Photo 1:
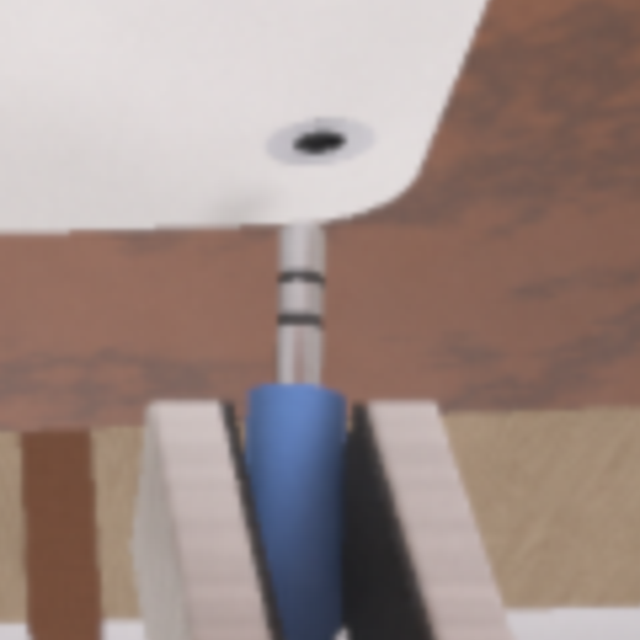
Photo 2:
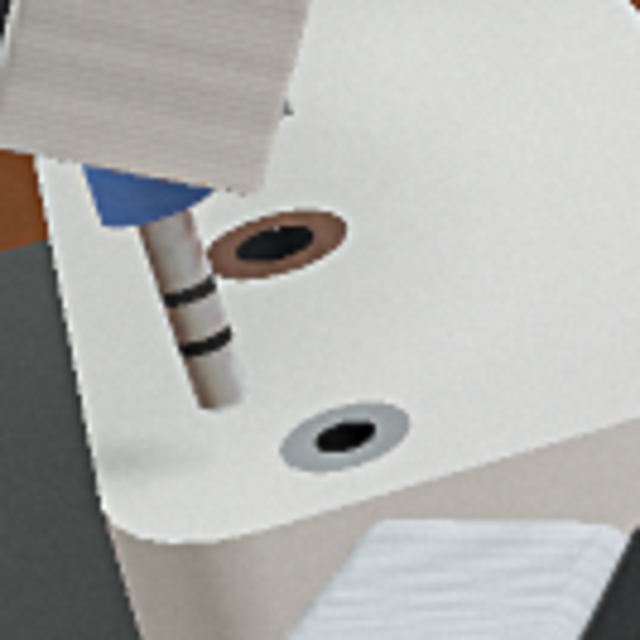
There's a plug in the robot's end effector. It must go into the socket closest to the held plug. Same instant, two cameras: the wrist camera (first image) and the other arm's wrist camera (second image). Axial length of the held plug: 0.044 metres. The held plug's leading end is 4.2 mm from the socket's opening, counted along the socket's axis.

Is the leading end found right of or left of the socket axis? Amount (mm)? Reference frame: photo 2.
Left, 6.7 mm
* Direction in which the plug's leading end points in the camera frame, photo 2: [0.25, 0.93, 0.28]
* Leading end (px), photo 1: (303, 226)
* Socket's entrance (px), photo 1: (319, 142)
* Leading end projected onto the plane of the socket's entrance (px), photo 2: (242, 460)
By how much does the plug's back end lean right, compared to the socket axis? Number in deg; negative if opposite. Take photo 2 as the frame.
-3.2
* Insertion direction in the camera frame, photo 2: [0.16, 0.91, 0.39]
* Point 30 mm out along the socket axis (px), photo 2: (236, 13)
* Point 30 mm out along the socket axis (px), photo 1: (367, 524)
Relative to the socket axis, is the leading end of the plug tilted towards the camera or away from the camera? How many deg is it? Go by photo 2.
Towards, 7.7°
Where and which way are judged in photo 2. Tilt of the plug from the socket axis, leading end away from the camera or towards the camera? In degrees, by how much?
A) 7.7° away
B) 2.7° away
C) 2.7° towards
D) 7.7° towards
D
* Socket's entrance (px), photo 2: (345, 437)
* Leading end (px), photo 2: (226, 404)
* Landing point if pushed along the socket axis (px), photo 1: (297, 178)
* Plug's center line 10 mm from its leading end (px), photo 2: (178, 261)
